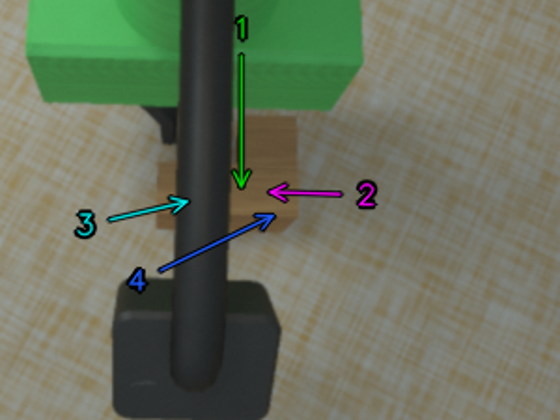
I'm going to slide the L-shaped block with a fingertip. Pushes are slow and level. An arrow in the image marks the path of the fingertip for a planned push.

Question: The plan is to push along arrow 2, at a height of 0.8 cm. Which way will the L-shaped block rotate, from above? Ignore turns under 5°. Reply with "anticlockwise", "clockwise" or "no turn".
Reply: no turn
